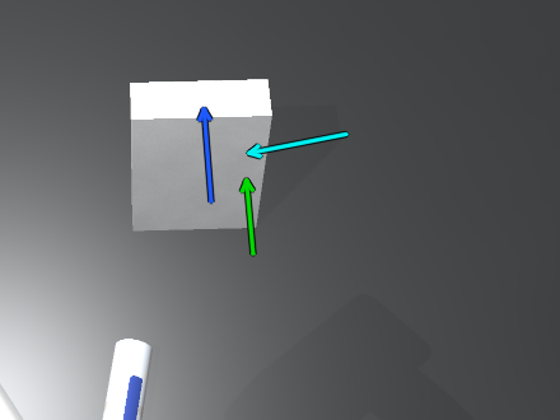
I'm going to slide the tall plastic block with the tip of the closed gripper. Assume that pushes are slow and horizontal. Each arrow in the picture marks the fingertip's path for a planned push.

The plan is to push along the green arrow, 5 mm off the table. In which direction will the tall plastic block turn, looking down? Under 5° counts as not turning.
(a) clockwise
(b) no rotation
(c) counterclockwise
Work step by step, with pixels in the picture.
The push goes from (253, 253) to (246, 180).
In the picture, it goes mostly up.
The center of mass is at (196, 159). Projected to the push's height, it's at (193, 206).
The push's line passes right of the center of mass.
Pushing up, right of the center of mass, turns it counterclockwise.
Answer: c
